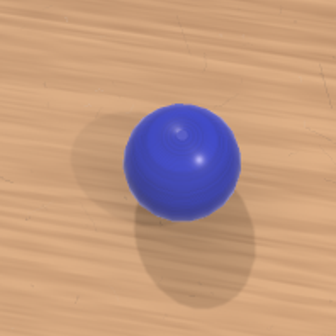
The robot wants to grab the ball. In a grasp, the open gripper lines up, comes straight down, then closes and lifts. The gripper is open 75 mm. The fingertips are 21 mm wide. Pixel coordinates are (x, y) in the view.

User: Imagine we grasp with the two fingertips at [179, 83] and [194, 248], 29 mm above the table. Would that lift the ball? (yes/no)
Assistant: yes
